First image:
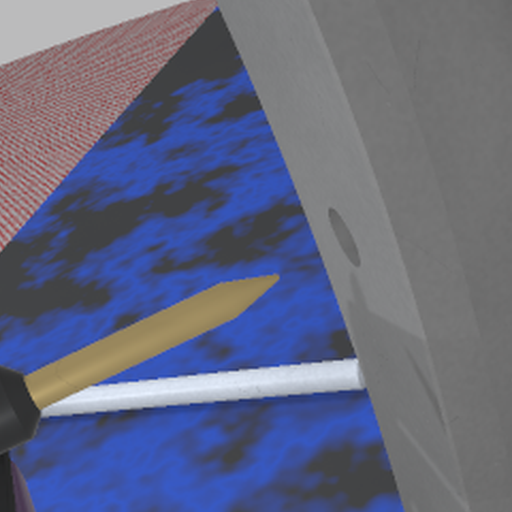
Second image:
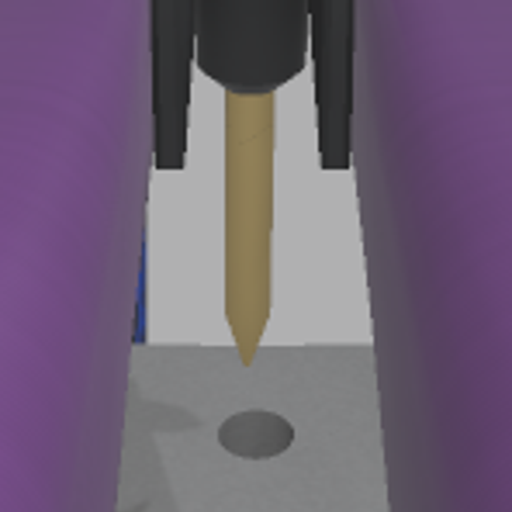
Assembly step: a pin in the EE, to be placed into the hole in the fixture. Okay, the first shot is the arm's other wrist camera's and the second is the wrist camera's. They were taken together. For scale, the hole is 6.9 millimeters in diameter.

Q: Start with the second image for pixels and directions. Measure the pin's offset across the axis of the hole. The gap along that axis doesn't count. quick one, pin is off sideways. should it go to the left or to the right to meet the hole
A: to the right
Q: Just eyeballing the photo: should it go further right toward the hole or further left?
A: It should go further right.
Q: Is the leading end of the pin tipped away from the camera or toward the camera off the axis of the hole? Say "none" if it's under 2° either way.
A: none
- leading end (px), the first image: (278, 276)
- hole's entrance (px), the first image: (344, 237)
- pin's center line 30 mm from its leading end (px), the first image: (22, 397)
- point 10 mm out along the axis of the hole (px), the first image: (261, 277)
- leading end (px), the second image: (246, 364)
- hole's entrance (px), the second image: (255, 434)
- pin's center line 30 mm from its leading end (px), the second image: (250, 68)
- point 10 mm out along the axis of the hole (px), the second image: (256, 349)
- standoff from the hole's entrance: 8 mm
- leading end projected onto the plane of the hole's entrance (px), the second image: (247, 434)
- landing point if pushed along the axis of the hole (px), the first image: (346, 243)
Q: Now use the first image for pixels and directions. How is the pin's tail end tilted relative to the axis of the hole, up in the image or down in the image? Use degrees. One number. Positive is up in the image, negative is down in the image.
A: 0.6
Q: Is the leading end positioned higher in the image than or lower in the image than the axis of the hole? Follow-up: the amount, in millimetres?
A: lower, 1 mm
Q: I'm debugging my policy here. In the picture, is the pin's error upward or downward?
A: Downward
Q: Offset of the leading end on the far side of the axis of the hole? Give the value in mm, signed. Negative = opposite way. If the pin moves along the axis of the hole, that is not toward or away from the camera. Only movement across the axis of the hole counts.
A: 0
